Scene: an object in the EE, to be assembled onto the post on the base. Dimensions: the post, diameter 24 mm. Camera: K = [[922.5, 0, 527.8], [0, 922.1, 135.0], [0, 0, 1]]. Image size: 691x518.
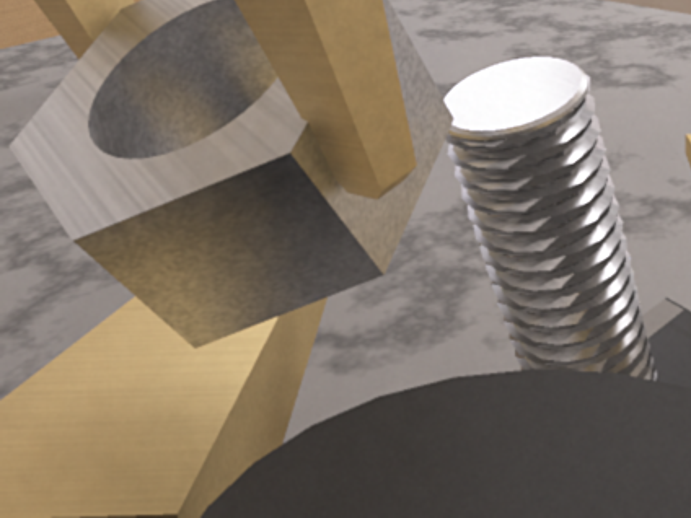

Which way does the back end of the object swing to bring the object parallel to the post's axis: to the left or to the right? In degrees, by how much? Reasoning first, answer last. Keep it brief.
Leading end at [287, 187]
20 mm back along its center line: [195, 72]
If it were straight, that would be at [223, 40]
The difference has a component of 30.9 px to the left
At about 9.42 px/mm, that's 30.9 / 9.42 = 3.3 mm
Its back end leans asin(3.3 / 20) = 9° that way, so its leading end points to the right
Answer: right, 9°
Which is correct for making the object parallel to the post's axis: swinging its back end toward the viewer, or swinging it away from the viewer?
away
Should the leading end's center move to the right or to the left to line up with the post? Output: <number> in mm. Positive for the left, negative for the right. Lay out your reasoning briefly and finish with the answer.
Leading end at [287, 187], post at [511, 91]
Gap along the axis ≈ 8.0 mm
Pushed straight on, it lands at [310, 239]
Its miss has a component of 236.3 px to the left
Scale that way ≈ 7.29 px/mm
Offset = 236.3 / 7.29 = 32.4 mm
Answer: -32.4
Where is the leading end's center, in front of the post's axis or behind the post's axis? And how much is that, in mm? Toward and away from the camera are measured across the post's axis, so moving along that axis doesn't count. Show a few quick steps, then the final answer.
Leading end at [287, 187], post at [511, 91]
Gap along the axis ≈ 8.0 mm
Pushed straight on, it lands at [310, 239]
Its miss has a component of 73.6 px toward the viewer
Scale that way ≈ 3.4 px/mm
Offset = 73.6 / 3.4 = 21.6 mm
Answer: in front, 21.6 mm
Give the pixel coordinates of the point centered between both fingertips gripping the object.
[257, 160]
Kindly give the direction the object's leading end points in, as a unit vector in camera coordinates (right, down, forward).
[0.32, 0.66, 0.68]
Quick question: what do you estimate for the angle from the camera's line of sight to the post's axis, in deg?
64°
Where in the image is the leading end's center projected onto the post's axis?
[497, 44]
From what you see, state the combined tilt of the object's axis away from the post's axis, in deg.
17°
